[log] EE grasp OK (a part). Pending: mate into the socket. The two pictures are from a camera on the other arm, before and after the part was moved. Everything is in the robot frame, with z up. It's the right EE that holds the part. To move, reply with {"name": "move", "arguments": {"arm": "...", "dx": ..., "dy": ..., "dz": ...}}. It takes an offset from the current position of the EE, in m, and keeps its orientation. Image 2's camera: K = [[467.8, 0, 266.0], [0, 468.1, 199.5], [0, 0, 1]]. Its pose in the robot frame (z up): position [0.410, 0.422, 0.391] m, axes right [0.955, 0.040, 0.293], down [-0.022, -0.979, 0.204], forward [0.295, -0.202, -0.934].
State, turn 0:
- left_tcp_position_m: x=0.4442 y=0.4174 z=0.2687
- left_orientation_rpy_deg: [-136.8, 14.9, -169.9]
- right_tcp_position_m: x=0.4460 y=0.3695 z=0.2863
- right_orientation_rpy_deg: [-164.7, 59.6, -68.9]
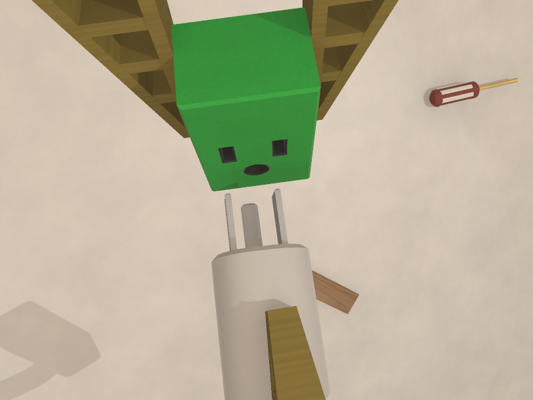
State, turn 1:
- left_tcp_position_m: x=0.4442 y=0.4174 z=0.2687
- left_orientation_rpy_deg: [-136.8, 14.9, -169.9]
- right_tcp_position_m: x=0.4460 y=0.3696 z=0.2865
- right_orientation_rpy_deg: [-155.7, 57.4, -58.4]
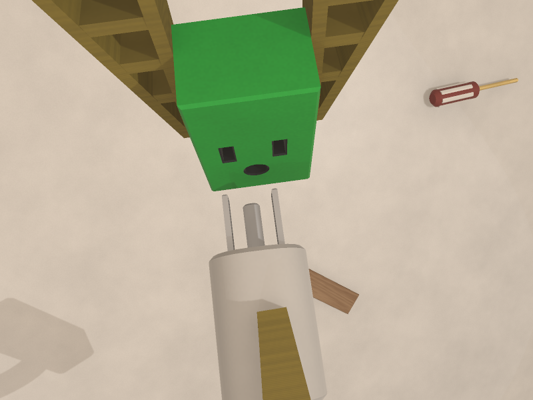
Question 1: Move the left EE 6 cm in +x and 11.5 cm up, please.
{"name": "move", "arguments": {"arm": "left", "dx": 0.0600, "dy": 0.0000, "dz": 0.1150}}

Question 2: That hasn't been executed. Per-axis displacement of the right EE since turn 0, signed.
x=0.0000 y=0.0001 z=0.0002

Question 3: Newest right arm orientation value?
[-155.7, 57.4, -58.4]

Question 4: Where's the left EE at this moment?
x=0.4442 y=0.4174 z=0.2687
